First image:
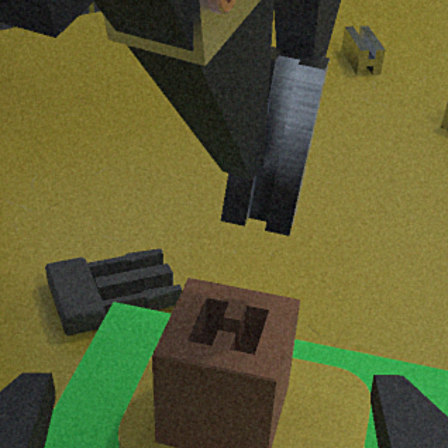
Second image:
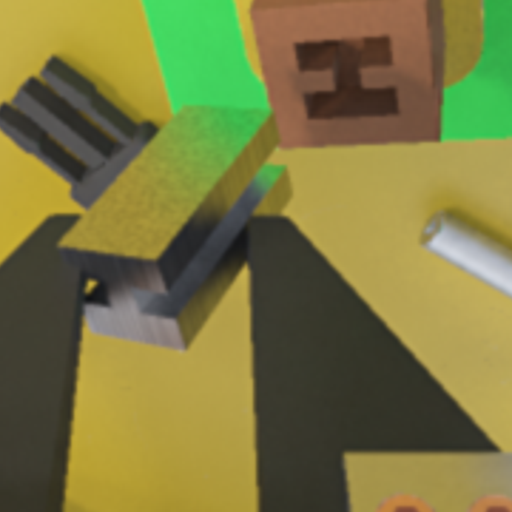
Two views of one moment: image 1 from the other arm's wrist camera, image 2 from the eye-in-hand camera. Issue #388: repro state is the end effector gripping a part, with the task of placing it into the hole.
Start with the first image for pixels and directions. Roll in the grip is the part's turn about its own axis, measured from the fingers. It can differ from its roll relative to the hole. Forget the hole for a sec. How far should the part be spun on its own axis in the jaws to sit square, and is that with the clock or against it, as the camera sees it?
16 degrees with the clock
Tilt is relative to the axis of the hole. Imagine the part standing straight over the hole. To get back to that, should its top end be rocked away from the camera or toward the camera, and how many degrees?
Toward the camera, 15 degrees.
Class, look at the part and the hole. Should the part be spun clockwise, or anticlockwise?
clockwise
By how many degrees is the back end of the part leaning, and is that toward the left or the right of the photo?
6°, toward the right.
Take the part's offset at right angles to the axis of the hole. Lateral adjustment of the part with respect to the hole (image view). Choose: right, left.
Left
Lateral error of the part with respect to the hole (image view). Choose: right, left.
Right
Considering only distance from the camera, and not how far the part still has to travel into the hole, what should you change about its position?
Move it closer to the camera
